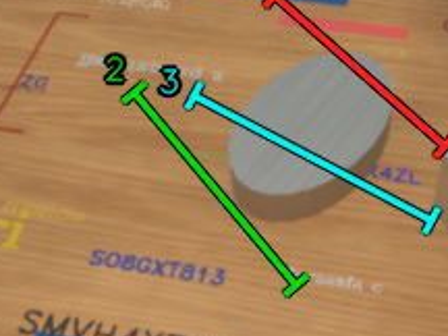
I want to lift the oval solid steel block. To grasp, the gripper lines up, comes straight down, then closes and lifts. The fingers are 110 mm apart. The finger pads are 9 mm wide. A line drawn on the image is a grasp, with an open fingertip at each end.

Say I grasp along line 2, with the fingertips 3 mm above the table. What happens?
A finger catches its edge, and pushes it aside.
